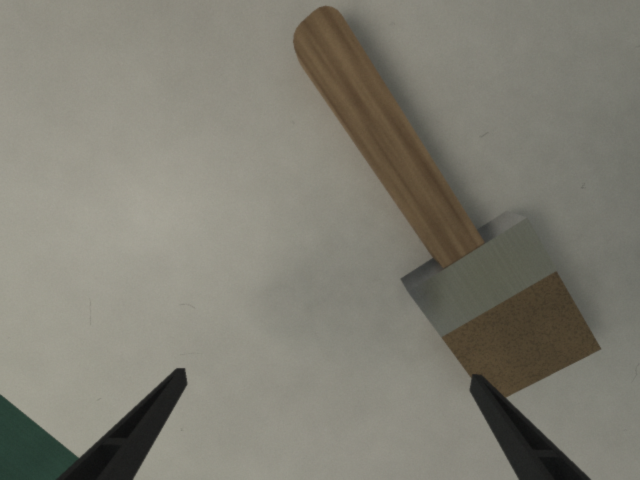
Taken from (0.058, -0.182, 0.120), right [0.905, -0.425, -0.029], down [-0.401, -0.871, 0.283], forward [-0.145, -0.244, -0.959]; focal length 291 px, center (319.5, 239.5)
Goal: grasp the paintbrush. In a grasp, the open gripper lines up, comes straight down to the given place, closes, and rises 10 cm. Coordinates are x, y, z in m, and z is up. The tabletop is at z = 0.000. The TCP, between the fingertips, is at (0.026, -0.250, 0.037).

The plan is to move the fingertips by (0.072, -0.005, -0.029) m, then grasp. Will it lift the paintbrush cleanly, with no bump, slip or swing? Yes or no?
Yes

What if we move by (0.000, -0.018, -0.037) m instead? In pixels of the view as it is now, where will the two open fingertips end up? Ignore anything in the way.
(241, 348) and (445, 352)

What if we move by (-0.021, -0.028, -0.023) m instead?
(204, 401) and (419, 406)

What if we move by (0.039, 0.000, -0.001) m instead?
(287, 333) and (587, 339)

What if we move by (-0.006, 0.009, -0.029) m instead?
(194, 316) and (418, 320)

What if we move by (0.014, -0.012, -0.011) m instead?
(245, 367) and (501, 372)
